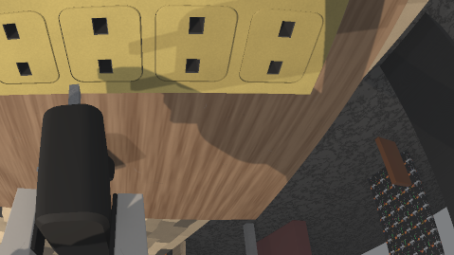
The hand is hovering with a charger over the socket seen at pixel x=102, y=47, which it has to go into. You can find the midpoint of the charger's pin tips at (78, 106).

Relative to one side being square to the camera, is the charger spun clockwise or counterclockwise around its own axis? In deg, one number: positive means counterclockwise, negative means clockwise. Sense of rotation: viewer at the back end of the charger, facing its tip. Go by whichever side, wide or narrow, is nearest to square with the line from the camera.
8.5
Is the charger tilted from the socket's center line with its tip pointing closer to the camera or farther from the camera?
Farther
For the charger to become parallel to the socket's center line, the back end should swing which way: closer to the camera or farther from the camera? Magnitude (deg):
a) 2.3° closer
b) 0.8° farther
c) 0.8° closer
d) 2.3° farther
d
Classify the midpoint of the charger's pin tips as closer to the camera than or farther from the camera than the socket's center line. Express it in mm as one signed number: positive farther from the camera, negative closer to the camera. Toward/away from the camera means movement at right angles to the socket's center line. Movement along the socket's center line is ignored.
21.9
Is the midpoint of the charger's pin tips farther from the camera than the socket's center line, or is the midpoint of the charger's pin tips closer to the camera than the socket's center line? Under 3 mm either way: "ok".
Farther
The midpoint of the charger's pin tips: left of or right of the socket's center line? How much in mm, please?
Left, 5.9 mm
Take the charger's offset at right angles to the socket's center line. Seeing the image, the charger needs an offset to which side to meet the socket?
The right
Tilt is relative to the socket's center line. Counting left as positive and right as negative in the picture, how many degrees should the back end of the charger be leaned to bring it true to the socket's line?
6.8°
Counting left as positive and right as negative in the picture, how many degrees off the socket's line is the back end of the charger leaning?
-6.8°
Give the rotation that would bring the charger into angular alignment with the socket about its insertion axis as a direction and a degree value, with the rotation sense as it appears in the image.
anticlockwise 2.0 deg
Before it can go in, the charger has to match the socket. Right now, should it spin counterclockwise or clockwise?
counterclockwise
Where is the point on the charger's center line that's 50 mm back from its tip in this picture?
(78, 212)
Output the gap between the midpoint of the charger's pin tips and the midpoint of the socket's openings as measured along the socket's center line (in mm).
16.3 mm
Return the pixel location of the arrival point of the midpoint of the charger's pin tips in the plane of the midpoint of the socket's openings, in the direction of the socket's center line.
(83, 80)
